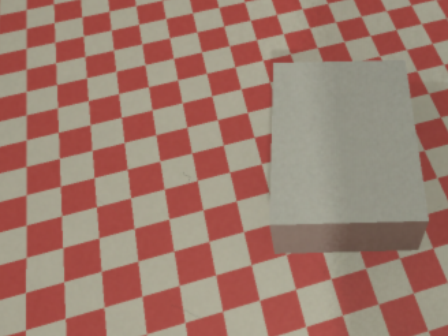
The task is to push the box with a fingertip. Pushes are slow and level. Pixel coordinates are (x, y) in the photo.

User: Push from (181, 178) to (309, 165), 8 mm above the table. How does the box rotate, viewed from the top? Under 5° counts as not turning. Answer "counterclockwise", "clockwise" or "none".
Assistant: none
